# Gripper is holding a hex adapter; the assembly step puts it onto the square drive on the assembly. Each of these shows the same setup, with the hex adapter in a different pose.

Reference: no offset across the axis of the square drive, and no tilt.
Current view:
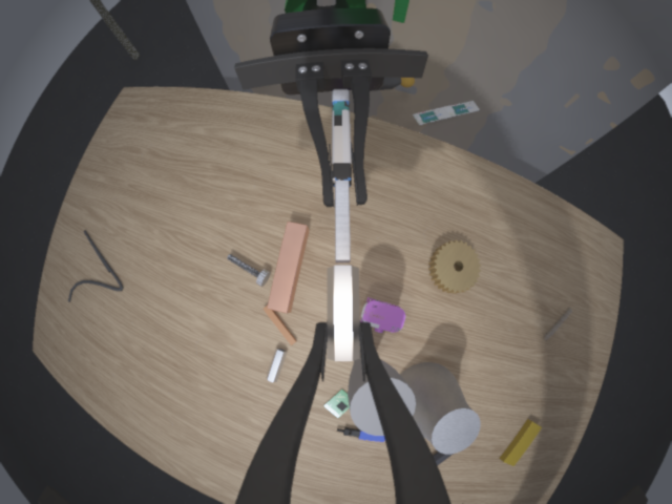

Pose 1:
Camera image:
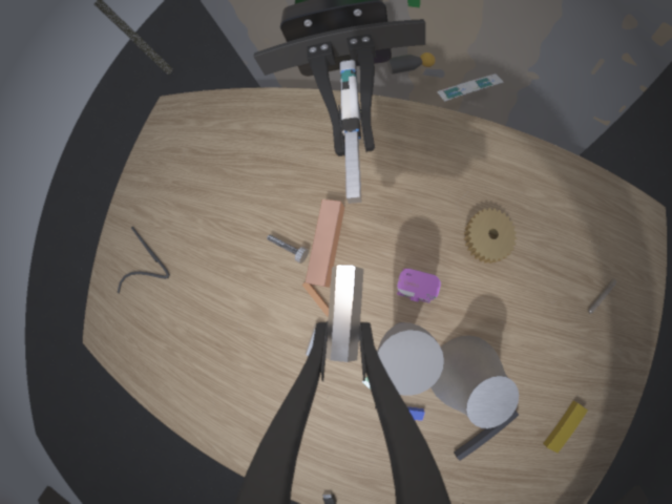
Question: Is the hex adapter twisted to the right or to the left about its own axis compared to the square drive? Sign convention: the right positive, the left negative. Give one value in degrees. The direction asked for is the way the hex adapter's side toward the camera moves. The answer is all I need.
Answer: 3
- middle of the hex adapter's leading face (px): x=347, y=267
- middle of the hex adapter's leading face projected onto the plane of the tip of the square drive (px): x=346, y=199

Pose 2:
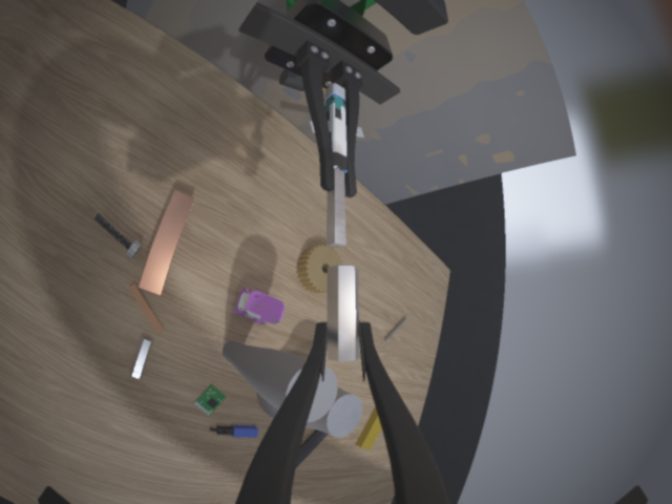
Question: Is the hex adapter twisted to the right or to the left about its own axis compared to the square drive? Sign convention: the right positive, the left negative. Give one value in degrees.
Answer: -28
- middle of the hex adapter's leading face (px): x=343, y=267
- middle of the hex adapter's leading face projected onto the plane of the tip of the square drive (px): x=342, y=243

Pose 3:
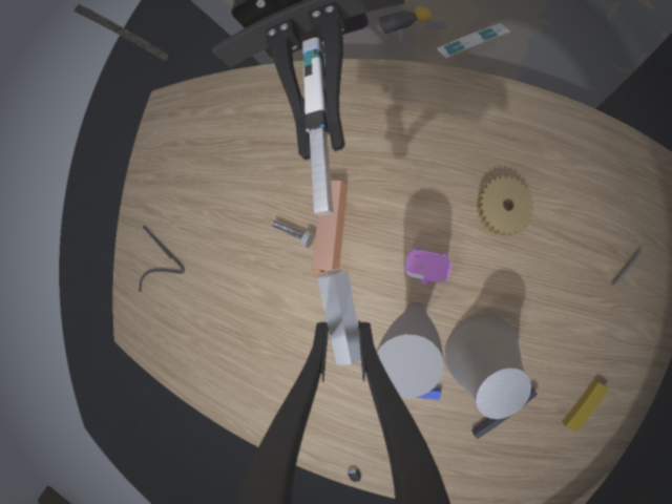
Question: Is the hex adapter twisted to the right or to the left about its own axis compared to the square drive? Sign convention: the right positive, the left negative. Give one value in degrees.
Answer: -6
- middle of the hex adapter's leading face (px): x=331, y=272
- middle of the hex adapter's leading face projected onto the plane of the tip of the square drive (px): x=327, y=212

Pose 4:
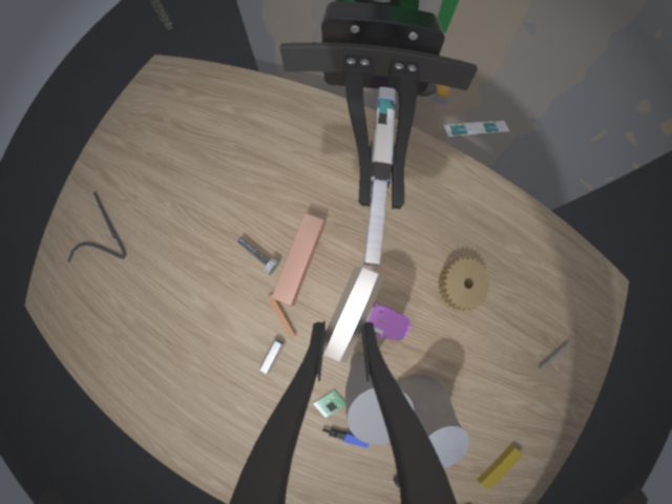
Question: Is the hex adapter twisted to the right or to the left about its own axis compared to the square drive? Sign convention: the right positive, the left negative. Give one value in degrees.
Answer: -1
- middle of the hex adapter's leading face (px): x=369, y=272
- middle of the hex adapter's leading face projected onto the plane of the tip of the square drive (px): x=370, y=266

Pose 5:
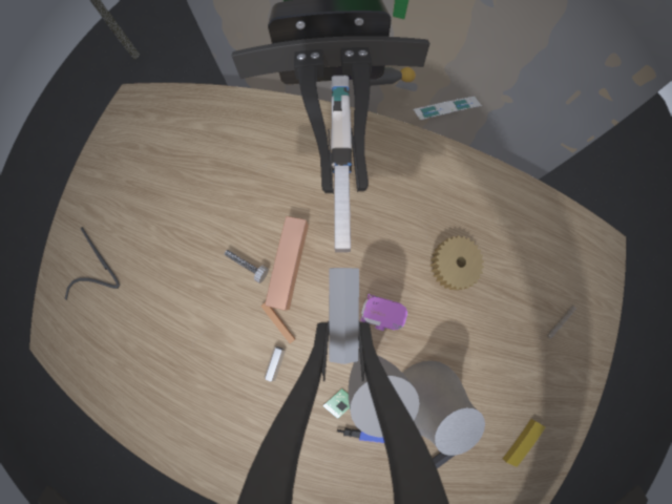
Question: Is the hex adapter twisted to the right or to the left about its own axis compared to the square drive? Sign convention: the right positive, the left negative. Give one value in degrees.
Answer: -25
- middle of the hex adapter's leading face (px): x=343, y=268
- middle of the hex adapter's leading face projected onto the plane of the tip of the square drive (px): x=343, y=253

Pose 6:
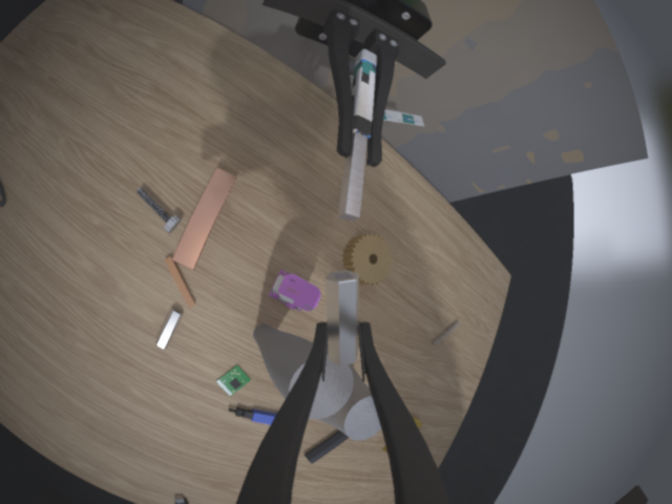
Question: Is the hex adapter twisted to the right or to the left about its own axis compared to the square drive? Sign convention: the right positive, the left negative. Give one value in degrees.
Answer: -10
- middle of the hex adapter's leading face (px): x=342, y=275
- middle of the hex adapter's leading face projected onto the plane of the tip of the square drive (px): x=348, y=221

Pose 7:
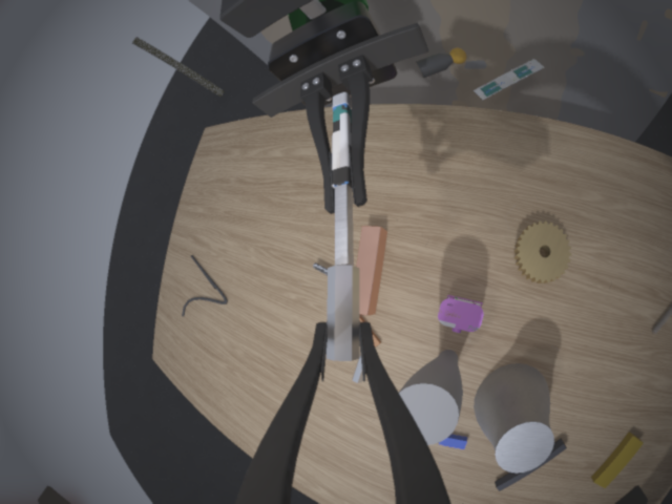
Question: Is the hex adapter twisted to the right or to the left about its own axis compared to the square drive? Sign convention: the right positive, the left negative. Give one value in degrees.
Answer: 27
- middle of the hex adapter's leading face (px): x=343, y=267
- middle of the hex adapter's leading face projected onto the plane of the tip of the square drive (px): x=343, y=264
